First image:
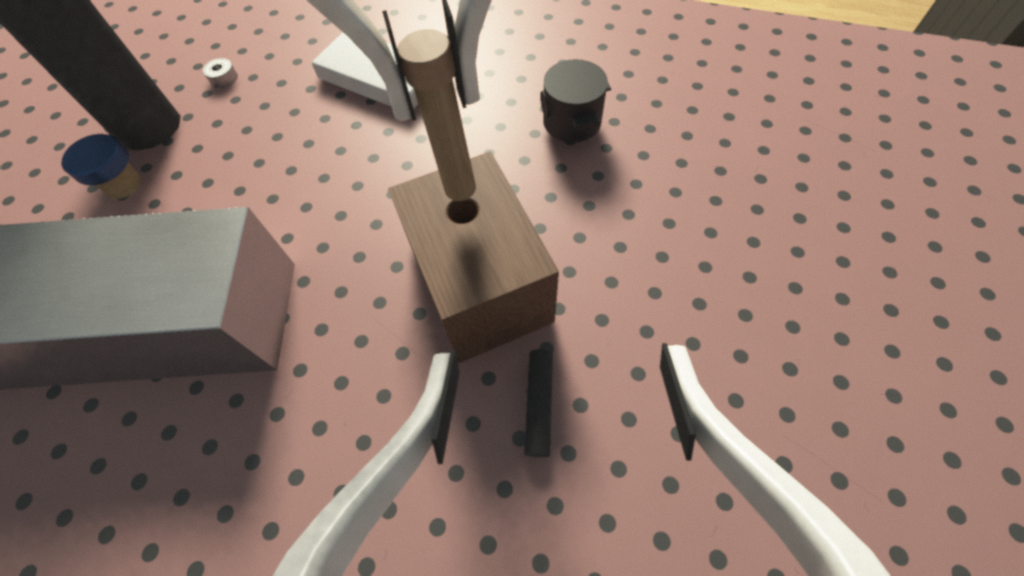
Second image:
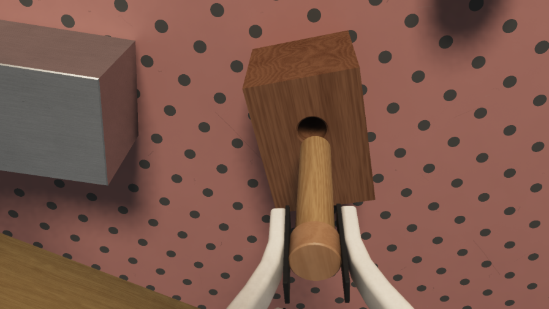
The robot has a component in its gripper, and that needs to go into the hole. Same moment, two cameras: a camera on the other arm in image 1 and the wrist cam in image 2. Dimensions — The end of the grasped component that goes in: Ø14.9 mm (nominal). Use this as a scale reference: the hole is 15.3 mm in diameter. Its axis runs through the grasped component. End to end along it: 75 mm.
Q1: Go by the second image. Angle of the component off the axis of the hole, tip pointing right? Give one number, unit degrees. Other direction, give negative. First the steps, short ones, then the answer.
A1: Tip at [315, 149]
50 mm back along its center line: [315, 215]
If it were straight, that would be at [319, 217]
The difference has a component of 4.4 px left
At about 2.57 px/mm, that's 4.4 / 2.57 = 1.7 mm
Its rear end leans asin(1.7 / 50) = 2° that way, so its tip points right
So: 2

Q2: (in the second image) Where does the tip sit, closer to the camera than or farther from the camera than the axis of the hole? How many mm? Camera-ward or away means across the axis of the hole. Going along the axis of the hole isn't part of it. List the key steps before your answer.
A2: The second image: tip at [315, 149], hole at [312, 130]
The first image: tip at [460, 188], hole at [462, 210]
Let g be the gap along the axis, d the offset away from the second image's camera, and s the offset to the right in the second image
s ≈ 1.1 mm
In the second image it looks 9.1 mm out along the axis: 0.5 g + 0.87 d = 9.1
In the first image it looks 10.2 mm out along the axis: 0.61 g - 0.79 d + 0.07 s = 10.2
Solving: g = 17.3 mm, d = 0.5 mm
So: Farther, 0.5 mm

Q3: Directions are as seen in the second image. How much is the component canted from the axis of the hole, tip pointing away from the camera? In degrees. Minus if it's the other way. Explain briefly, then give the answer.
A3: If it were straight, the component would be seen about 32° from end-on
It's seen about 31° from end-on
Its rear end leans 32 - 31 = 1° closer to the camera, so its tip points farther from the camera
So: 1
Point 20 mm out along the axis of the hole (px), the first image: [457, 184]
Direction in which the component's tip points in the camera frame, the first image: [0.08, 0.48, 0.88]
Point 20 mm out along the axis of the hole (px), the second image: [313, 151]
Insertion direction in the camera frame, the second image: [0.05, -0.54, 0.84]
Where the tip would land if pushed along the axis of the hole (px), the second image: [314, 131]
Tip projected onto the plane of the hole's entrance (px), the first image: [464, 210]

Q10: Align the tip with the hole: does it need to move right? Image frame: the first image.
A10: No

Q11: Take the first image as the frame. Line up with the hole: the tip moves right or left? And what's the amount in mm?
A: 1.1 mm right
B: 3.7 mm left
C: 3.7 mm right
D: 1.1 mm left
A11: D
